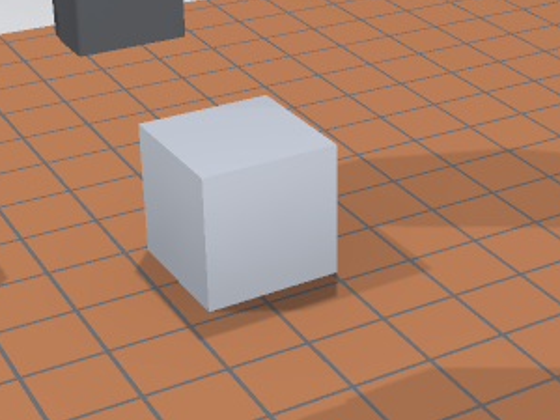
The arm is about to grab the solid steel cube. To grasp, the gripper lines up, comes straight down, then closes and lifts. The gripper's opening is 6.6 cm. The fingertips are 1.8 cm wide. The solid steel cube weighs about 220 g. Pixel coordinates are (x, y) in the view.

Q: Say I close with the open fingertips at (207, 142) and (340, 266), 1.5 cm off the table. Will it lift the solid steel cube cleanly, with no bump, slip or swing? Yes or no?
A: Yes
